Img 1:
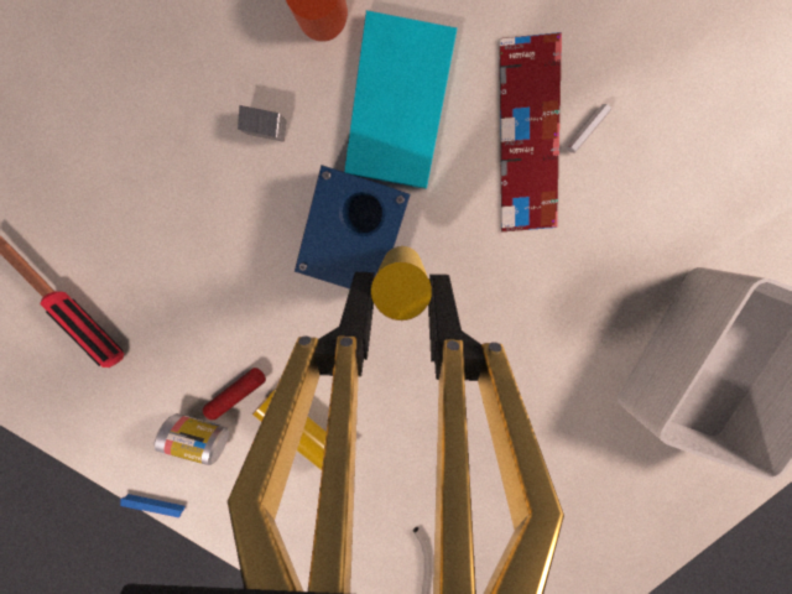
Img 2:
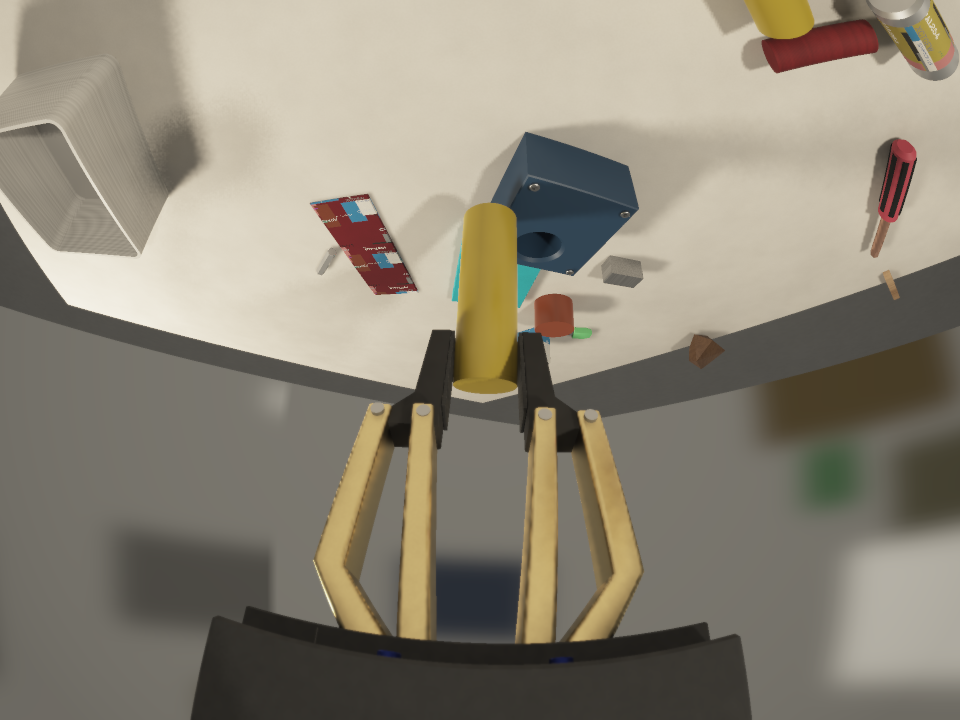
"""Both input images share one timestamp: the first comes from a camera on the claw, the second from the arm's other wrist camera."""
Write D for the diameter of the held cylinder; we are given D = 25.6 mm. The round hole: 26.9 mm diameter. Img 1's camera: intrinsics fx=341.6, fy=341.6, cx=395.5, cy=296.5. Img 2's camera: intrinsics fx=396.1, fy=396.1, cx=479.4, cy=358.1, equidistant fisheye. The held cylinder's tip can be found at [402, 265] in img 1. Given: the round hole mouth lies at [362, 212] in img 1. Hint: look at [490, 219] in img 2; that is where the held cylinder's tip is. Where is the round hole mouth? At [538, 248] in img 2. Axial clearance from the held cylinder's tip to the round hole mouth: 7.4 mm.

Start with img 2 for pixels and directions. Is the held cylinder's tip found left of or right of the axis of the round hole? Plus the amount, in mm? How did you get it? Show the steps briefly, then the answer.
Leading end at [490, 219], round hole at [538, 248]
Gap along the axis ≈ 7.4 mm
Pushed straight in, it lands at [490, 208]
Its miss has a component of 46.9 px left
Scale that way ≈ 1.89 px/mm
Offset = 46.9 / 1.89 = 24.8 mm
Answer: 24.8 mm left

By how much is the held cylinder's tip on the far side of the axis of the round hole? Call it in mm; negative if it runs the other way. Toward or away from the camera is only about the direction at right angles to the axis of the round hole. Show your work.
Leading end at [490, 219], round hole at [538, 248]
Gap along the axis ≈ 7.4 mm
Pushed straight in, it lands at [490, 208]
Its miss has a component of 39.8 px closer to the camera
Scale that way ≈ 1.13 px/mm
Offset = 39.8 / 1.13 = 35.2 mm
Answer: -35.2

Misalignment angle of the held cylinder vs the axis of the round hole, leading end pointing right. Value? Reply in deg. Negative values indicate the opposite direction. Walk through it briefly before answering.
Leading end at [490, 219]
50 mm back along its center line: [487, 311]
If it were straight, that would be at [487, 311]
The difference has a component of 0.0 px left
At about 2.34 px/mm, that's 0.0 / 2.34 = 0.0 mm
Its rear end leans asin(0.0 / 50) = 0° that way
Answer: 0

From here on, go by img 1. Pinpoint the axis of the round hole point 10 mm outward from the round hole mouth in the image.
[360, 212]

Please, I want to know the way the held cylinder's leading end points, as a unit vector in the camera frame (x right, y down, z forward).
[0.02, -0.23, 0.97]

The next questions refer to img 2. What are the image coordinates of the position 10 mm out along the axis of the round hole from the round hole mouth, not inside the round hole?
[538, 262]

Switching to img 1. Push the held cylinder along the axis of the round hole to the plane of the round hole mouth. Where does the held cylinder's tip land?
[402, 263]
